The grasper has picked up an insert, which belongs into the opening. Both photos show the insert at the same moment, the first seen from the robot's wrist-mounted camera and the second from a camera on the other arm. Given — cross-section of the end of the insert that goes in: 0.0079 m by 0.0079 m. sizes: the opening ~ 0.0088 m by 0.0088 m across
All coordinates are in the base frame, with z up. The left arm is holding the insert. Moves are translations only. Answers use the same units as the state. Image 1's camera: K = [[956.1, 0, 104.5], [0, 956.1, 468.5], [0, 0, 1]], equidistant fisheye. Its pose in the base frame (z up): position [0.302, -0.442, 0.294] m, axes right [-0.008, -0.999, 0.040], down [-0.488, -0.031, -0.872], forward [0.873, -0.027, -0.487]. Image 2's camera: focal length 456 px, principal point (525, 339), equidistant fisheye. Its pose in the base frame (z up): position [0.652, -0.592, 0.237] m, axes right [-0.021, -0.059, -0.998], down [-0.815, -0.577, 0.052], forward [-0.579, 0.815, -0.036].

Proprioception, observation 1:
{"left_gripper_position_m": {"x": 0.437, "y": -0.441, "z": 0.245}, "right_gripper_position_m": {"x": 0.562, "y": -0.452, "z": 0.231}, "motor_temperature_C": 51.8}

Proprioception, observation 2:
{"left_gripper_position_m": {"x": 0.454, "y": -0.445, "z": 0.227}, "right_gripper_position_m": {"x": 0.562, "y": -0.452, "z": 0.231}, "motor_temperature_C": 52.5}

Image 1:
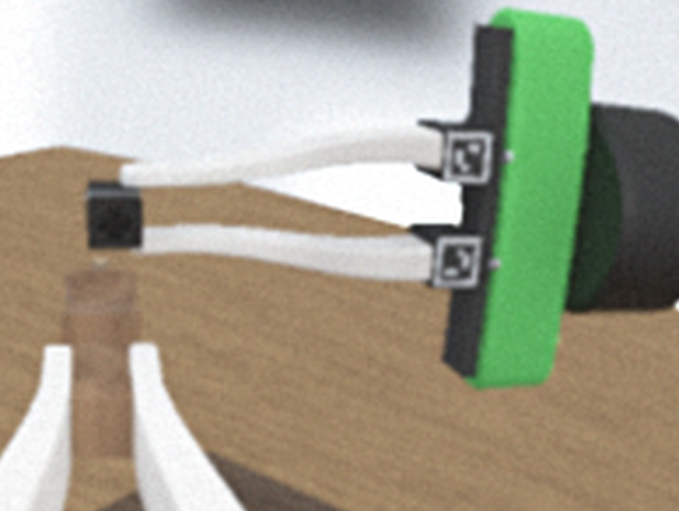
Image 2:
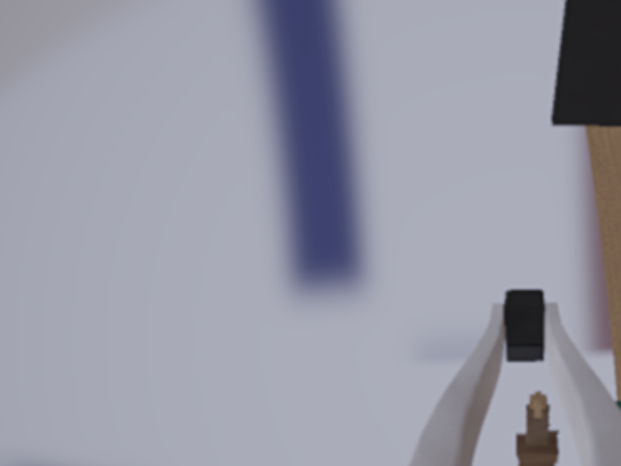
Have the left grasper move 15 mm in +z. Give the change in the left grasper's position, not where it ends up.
{"x": 0.000, "y": 0.000, "z": 0.015}

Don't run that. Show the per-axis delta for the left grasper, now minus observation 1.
{"x": 0.017, "y": -0.004, "z": -0.018}

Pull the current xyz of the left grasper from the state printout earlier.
{"x": 0.454, "y": -0.445, "z": 0.227}

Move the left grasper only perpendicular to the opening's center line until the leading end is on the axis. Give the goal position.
{"x": 0.454, "y": -0.449, "z": 0.233}
